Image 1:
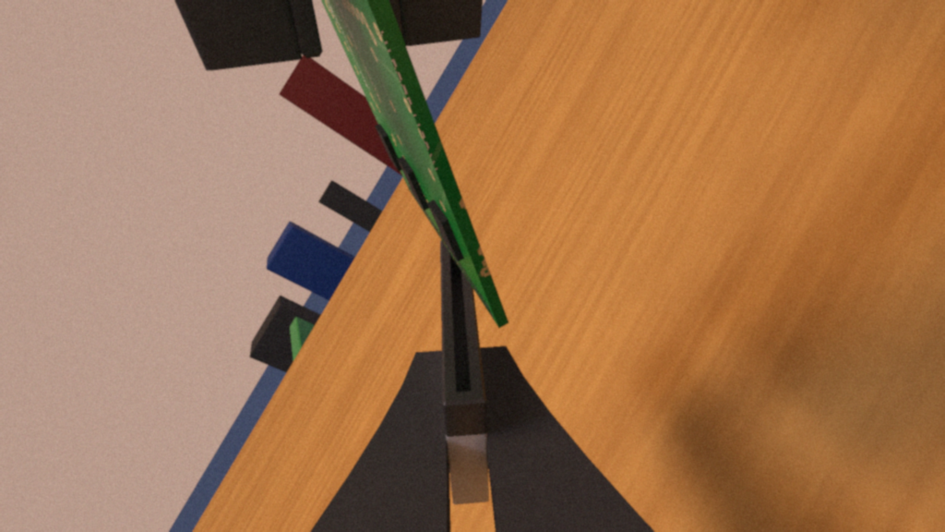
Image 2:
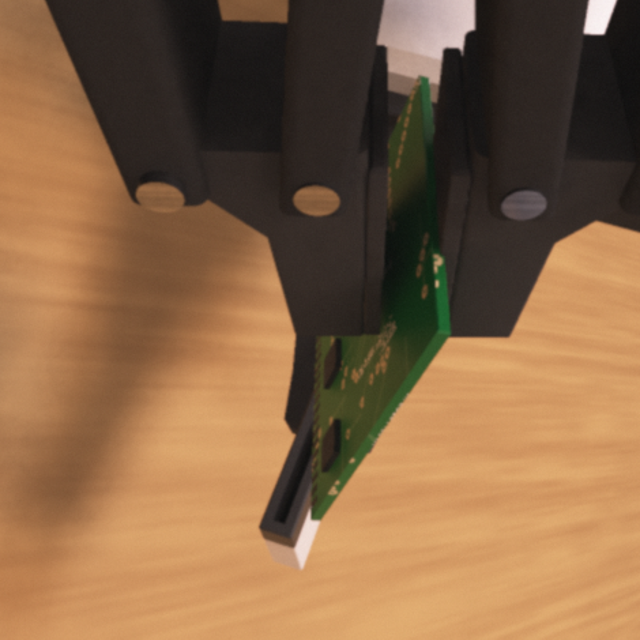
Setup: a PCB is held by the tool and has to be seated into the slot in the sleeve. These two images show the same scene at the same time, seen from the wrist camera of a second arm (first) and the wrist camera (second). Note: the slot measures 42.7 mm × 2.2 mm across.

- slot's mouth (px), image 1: (457, 301)
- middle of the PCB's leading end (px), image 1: (450, 245)
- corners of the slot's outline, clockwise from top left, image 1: (449, 242), (459, 242), (471, 391), (456, 392)
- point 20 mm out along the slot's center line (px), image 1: (451, 198)
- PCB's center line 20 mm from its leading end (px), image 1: (407, 146)
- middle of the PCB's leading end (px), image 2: (318, 400)
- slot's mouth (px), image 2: (323, 409)
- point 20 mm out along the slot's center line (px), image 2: (316, 361)
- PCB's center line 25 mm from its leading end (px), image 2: (361, 320)
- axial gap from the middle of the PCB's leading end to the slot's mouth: 10 mm
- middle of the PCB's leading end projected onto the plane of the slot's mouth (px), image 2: (321, 422)
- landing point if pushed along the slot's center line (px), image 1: (453, 293)

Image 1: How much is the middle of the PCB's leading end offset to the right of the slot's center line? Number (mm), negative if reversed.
-1

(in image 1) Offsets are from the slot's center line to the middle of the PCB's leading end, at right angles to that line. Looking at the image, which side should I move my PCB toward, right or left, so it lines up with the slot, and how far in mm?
Right, 1 mm

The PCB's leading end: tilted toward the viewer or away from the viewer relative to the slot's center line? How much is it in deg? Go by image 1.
12° away

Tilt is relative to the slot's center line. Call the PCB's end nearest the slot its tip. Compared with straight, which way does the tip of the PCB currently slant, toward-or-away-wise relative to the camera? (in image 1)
Away from the camera

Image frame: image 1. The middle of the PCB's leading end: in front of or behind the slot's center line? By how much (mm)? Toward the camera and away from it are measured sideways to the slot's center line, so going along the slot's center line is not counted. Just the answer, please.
3 mm behind

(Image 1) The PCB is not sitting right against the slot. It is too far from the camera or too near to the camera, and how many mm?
Too far from the camera, by 3 mm.

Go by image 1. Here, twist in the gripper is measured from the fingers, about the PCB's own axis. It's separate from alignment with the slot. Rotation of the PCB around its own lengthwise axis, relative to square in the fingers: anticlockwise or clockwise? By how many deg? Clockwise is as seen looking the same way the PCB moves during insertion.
1° anticlockwise

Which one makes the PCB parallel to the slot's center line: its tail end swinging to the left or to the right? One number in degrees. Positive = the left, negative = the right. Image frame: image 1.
-15

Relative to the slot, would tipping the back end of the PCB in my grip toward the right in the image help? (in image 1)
Yes

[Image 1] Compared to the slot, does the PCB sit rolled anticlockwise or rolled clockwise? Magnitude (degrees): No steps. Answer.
18° anticlockwise

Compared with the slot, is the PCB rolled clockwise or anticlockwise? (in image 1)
anticlockwise

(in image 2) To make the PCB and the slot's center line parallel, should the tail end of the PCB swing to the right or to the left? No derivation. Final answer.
left

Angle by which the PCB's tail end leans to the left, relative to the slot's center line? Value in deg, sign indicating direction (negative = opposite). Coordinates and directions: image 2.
-18

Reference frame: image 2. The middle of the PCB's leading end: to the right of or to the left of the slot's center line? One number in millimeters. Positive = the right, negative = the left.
-1
